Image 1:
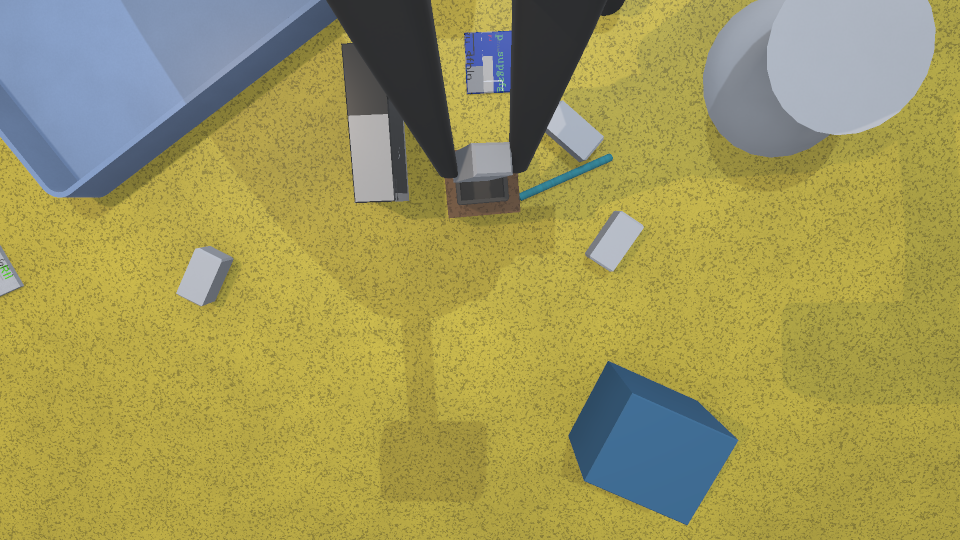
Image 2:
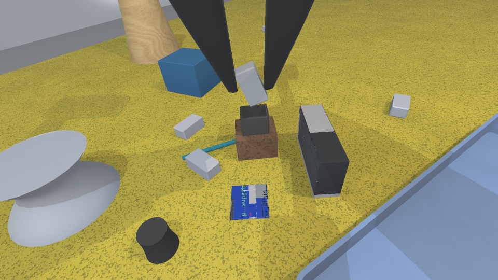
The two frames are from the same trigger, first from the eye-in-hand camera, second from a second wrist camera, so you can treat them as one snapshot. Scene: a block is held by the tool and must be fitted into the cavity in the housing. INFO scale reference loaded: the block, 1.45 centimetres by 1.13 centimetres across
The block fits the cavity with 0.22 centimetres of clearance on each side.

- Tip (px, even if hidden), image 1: (469, 167)
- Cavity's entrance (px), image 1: (481, 180)
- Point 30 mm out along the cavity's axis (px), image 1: (480, 177)
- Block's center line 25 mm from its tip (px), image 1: (490, 160)
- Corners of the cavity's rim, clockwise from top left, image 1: (457, 163), (501, 159), (504, 196), (461, 200)
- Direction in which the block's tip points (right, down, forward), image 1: [-0.32, -0.11, 0.94]
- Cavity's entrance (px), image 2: (253, 111)
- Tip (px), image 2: (259, 100)
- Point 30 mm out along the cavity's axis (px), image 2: (251, 76)
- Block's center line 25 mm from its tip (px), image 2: (245, 71)
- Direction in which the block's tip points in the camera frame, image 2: [0.40, 0.68, 0.61]
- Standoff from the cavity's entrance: 12.5 mm
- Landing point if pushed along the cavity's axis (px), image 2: (259, 113)
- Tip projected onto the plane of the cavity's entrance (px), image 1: (470, 169)
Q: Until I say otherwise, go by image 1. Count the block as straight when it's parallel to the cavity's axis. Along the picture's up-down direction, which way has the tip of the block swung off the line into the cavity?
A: Downward
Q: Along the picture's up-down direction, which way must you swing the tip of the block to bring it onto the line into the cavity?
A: Upward
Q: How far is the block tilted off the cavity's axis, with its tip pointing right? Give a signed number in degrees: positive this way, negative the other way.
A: -19
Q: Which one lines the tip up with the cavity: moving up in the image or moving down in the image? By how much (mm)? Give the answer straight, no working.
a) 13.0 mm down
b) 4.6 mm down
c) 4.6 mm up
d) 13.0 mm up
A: b
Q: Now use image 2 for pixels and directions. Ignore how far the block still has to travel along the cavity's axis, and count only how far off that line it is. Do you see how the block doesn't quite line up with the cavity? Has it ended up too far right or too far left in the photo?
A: It's ended up too far right.
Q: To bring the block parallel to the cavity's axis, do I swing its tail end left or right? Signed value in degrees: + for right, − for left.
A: 19
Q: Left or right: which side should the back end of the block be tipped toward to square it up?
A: Right
